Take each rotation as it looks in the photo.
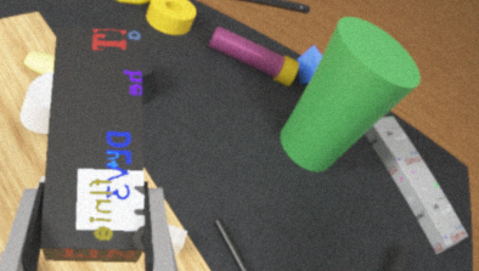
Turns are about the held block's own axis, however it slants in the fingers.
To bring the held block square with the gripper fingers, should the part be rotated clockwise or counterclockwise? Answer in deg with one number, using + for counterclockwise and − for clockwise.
5
